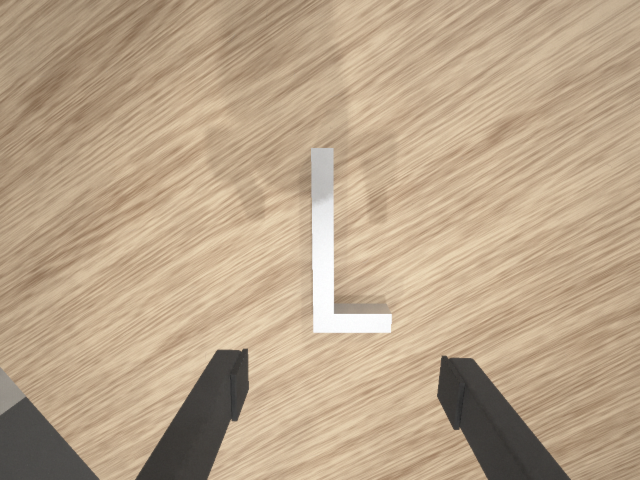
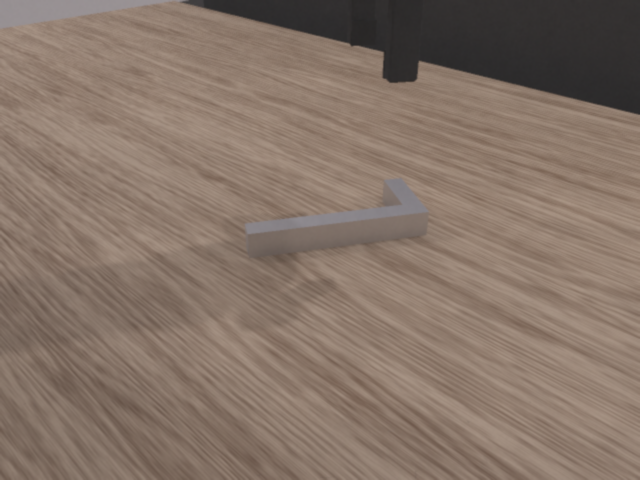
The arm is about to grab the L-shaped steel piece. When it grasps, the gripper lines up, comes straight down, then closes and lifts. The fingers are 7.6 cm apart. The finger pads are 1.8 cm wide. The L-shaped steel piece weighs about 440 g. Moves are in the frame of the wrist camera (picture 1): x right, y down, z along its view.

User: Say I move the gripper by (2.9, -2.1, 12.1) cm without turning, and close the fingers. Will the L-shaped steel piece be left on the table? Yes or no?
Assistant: Yes

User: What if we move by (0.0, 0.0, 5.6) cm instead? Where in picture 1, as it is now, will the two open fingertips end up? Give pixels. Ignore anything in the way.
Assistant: (270, 329) and (402, 334)

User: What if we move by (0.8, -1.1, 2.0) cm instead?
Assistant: (276, 326) and (439, 332)

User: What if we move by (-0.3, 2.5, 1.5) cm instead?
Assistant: (249, 410) and (419, 417)

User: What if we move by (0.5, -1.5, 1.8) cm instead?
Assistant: (268, 319) and (435, 325)

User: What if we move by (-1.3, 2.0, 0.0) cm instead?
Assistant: (217, 419) and (407, 426)

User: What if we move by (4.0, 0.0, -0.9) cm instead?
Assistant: (350, 379) and (555, 386)

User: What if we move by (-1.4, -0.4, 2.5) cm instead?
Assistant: (230, 339) and (389, 344)
